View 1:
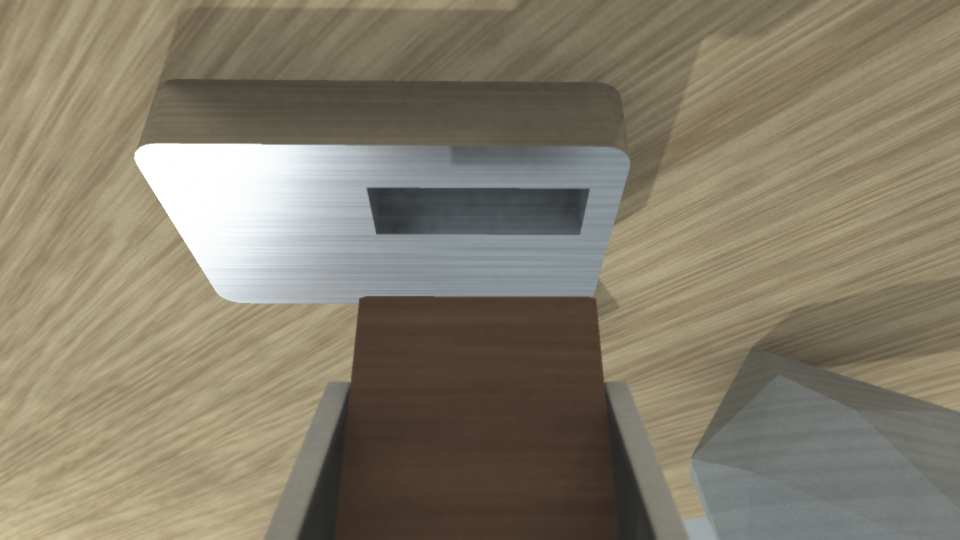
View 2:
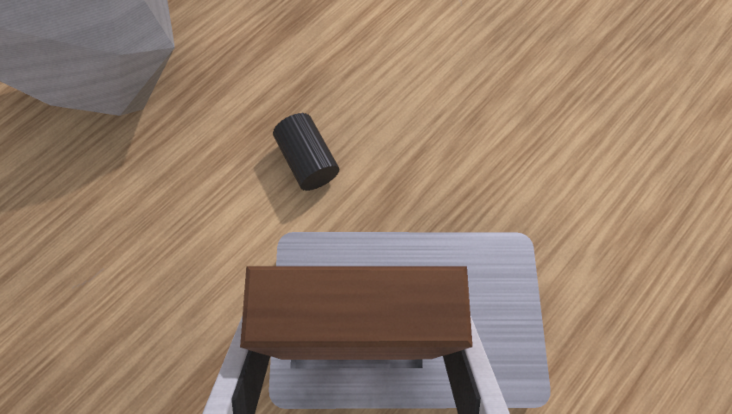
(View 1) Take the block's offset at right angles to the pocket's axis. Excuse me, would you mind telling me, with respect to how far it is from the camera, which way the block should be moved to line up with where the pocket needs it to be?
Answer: Nearer the camera
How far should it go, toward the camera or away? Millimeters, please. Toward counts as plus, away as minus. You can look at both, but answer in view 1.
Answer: +1.3 mm
